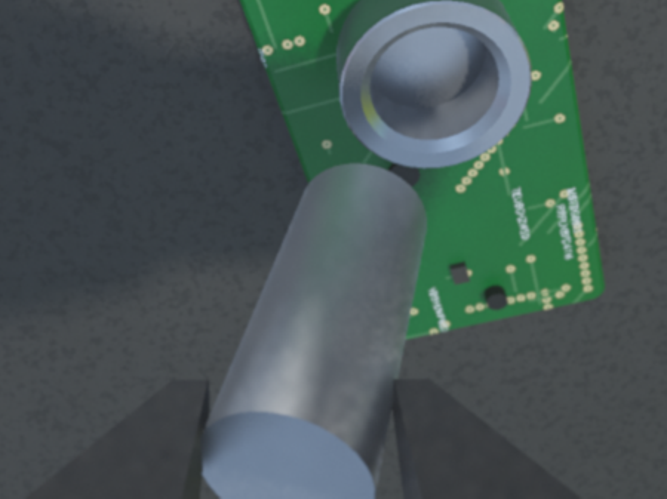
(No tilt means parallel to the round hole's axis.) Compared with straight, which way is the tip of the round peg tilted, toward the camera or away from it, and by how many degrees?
Away from the camera, 3.9°

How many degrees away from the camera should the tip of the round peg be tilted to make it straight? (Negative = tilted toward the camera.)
-3.9°

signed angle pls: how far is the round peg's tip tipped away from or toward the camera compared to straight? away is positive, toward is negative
+3.9°

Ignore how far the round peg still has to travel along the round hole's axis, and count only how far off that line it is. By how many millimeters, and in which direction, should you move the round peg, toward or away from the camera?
9.1 mm toward the camera

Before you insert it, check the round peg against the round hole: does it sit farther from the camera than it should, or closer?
Farther

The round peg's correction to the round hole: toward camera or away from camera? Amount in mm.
Toward camera, 9.1 mm.

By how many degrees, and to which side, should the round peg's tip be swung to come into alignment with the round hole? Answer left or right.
13.7 degrees, left

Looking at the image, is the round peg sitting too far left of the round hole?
Yes
